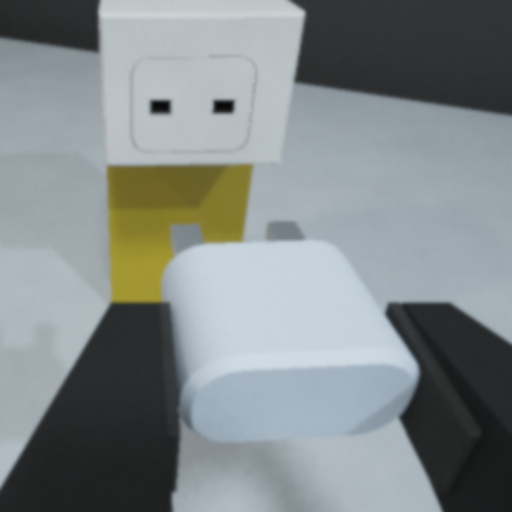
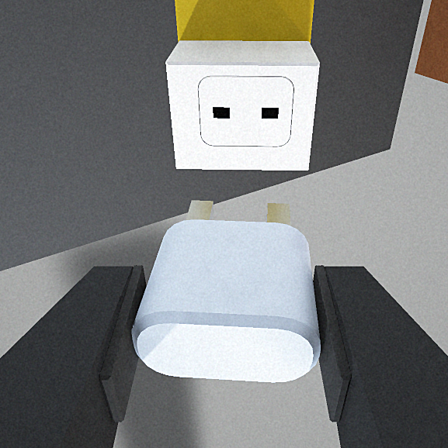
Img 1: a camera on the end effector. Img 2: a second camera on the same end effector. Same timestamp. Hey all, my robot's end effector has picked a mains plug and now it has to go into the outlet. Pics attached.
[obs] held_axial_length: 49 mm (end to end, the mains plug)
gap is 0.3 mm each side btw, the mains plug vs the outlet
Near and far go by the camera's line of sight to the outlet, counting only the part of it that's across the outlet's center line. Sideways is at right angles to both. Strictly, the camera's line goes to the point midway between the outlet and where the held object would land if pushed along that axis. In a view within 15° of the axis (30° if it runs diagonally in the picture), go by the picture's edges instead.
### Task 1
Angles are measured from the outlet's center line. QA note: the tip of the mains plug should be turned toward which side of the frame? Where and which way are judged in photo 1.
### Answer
Right
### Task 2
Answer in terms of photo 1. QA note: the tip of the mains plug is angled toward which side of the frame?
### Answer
Left
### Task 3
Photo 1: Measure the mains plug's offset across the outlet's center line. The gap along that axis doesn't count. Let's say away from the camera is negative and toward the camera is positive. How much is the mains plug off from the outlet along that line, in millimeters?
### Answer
-1.7 mm
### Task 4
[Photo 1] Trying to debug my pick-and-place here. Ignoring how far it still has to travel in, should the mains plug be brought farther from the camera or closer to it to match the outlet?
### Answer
Closer
